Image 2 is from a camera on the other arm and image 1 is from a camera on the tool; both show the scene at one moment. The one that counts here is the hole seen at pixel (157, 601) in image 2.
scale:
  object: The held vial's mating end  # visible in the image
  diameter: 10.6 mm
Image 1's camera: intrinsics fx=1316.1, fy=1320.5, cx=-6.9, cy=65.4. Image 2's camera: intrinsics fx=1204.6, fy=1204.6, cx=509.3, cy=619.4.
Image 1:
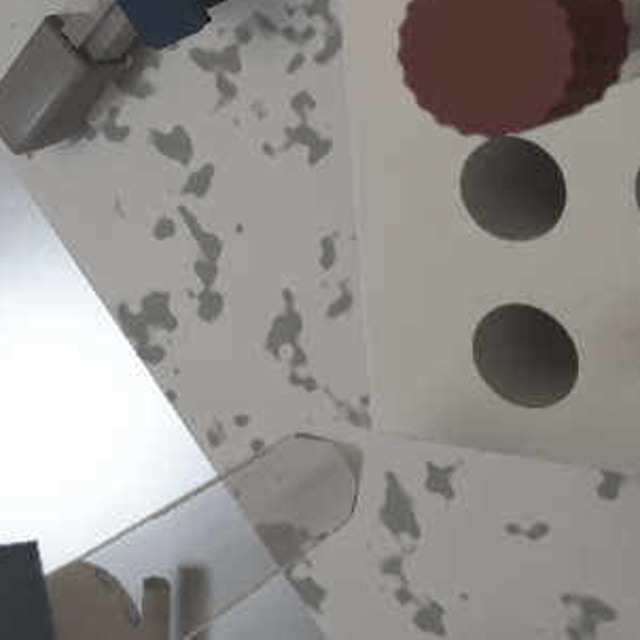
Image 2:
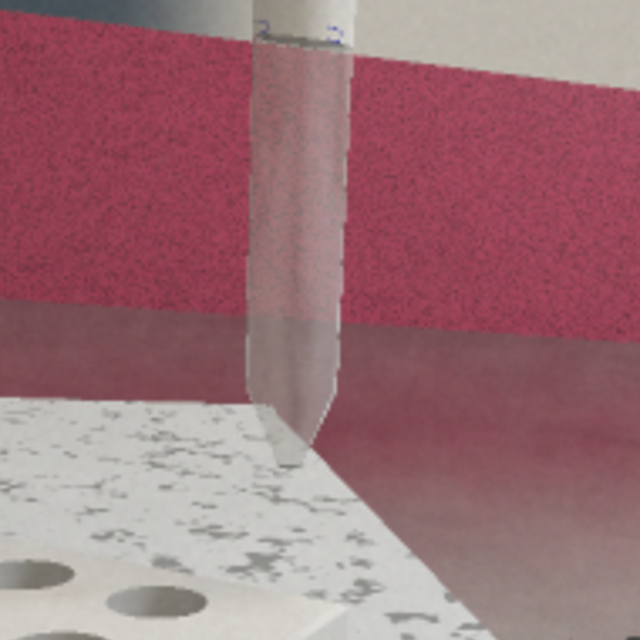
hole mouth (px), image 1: (524, 355)
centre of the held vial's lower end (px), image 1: (353, 455)
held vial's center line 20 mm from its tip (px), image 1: (258, 516)
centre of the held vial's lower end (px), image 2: (288, 466)
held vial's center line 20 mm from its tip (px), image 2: (294, 296)
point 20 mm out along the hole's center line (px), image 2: (156, 440)
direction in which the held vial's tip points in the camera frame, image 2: [-0.09, 0.94, 0.34]
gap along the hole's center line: 17 mm
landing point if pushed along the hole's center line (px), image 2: (284, 602)
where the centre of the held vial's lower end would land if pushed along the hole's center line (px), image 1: (420, 410)
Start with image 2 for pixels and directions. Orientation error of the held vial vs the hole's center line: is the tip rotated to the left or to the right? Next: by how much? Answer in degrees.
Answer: 0.0°
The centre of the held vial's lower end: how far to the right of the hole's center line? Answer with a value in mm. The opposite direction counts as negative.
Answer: 15
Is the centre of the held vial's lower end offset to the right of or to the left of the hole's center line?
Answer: right
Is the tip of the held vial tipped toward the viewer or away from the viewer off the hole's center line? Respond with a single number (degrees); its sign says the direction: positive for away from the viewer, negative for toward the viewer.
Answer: 0.0
